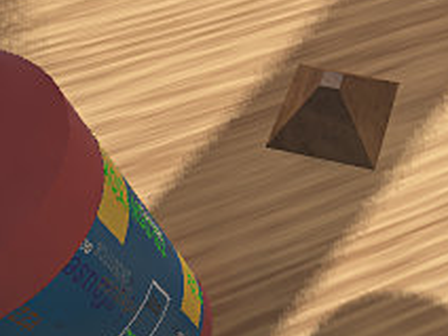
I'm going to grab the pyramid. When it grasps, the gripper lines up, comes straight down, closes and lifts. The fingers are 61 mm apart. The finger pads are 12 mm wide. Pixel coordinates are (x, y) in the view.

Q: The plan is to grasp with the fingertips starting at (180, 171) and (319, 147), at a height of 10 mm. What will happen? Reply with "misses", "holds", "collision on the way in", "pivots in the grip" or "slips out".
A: misses
